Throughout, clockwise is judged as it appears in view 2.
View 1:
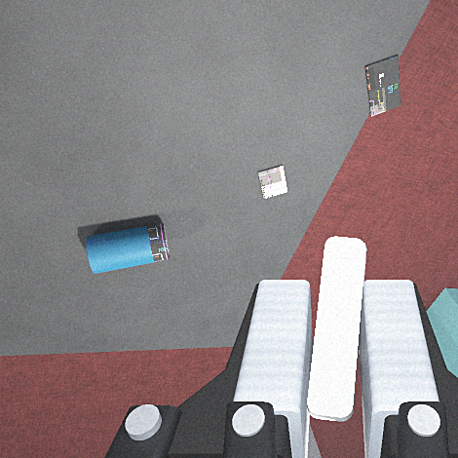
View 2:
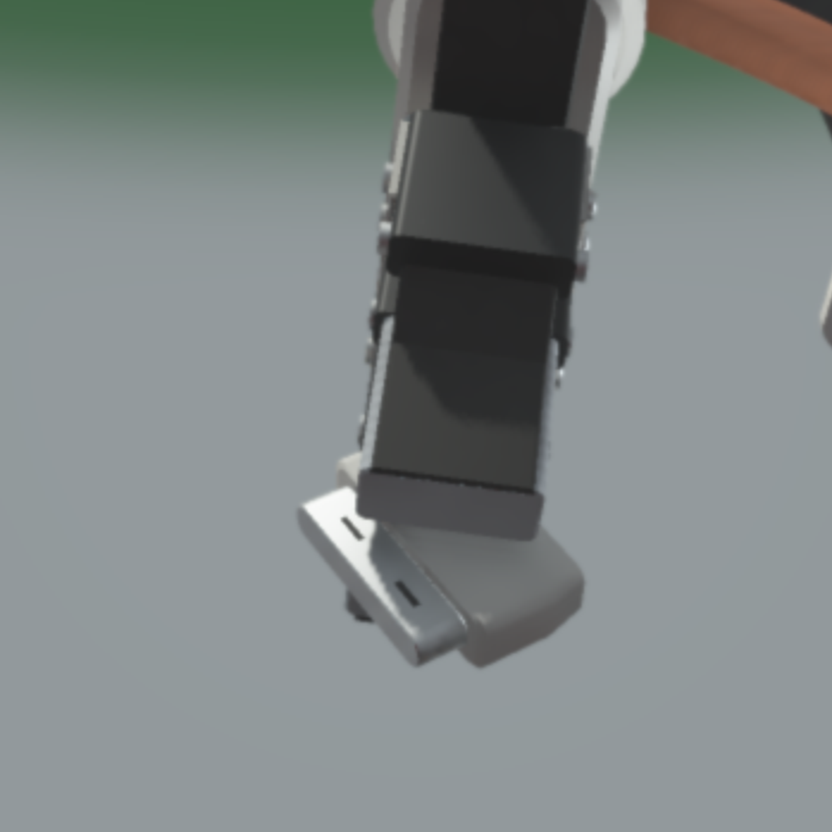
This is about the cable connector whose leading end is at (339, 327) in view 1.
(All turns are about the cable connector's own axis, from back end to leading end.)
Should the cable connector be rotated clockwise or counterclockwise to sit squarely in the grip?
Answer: Clockwise
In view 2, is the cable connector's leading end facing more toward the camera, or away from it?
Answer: Toward
